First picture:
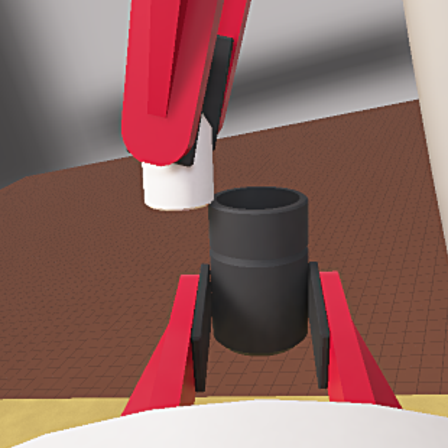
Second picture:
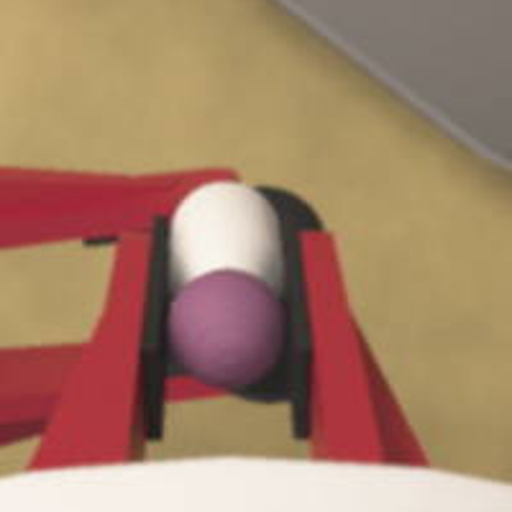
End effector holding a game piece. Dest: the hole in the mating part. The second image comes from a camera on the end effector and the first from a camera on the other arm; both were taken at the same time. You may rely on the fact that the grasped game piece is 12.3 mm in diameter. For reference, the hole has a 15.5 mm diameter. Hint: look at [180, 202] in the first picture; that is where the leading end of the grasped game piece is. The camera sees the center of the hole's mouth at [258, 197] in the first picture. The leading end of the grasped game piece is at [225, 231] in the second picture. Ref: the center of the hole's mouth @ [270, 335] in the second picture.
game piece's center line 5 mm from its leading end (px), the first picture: [178, 175]
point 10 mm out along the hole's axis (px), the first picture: [257, 144]
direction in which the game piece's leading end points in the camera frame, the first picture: [0.01, 0.97, 0.23]
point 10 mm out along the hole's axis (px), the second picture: [275, 379]
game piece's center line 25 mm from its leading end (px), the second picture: [226, 334]
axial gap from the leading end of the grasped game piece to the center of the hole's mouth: 0.1 mm
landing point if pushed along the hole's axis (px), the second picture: [225, 230]
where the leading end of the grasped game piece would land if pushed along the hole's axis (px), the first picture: [180, 202]

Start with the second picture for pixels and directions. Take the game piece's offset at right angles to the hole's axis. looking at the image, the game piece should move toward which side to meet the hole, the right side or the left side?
the right side

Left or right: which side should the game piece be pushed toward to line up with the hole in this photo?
right

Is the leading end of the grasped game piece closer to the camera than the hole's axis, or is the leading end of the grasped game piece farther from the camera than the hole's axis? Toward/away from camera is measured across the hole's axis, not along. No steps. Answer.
closer

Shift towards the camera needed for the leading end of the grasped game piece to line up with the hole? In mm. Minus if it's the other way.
-13.5

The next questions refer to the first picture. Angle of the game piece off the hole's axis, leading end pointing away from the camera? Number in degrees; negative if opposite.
0
